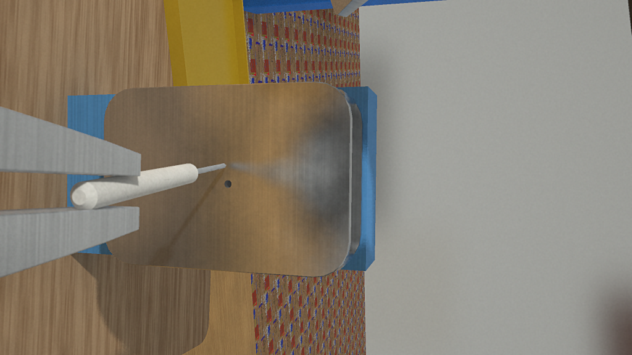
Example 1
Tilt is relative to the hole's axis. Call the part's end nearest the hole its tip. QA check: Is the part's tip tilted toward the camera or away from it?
The tip is tilted 6° away from the camera.
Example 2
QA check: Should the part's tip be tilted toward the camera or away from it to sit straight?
The tip should be tilted 6° toward the camera.
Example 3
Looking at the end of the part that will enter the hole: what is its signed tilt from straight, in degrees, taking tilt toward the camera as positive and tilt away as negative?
-6°
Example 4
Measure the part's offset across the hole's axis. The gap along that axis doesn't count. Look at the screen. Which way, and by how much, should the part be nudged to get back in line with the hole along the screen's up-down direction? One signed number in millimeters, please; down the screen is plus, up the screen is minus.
+7.8 mm
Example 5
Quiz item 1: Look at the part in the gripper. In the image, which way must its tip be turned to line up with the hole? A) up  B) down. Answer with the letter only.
B
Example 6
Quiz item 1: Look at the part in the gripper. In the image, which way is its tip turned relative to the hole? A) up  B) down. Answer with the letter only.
A
